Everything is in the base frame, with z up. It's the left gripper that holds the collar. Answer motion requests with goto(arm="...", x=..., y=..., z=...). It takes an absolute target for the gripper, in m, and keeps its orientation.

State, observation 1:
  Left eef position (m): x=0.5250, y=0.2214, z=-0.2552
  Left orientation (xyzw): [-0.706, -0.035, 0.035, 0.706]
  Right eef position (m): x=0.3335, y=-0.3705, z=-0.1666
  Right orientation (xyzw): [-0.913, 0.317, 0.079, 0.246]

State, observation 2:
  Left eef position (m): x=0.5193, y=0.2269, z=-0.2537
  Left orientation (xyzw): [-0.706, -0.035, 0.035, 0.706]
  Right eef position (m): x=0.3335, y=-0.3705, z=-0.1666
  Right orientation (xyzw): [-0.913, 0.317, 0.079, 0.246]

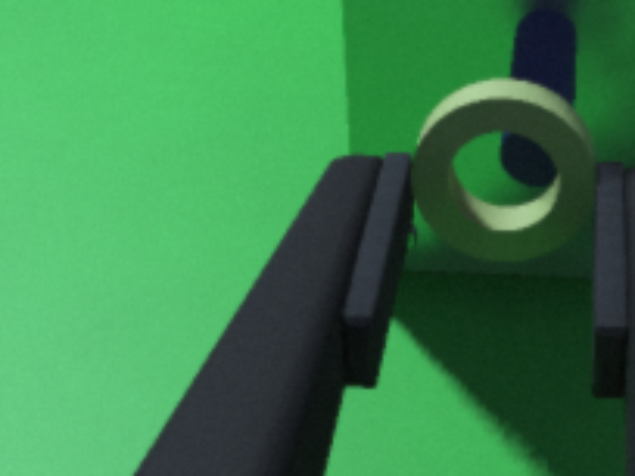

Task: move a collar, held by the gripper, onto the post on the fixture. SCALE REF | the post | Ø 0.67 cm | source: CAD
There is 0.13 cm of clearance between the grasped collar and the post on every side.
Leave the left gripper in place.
goto(arm="left", x=0.5193, y=0.2269, z=-0.2537)
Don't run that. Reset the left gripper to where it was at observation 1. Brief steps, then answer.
Now at x=0.5193, y=0.2269, z=-0.2537
Move by x=0.0057, y=-0.0055, z=-0.0015
x: 0.5193 + 0.0057 = 0.5250
y: 0.2269 - 0.0055 = 0.2214
z: -0.2537 - 0.0015 = -0.2552
Final answer: goto(arm="left", x=0.5250, y=0.2214, z=-0.2552)
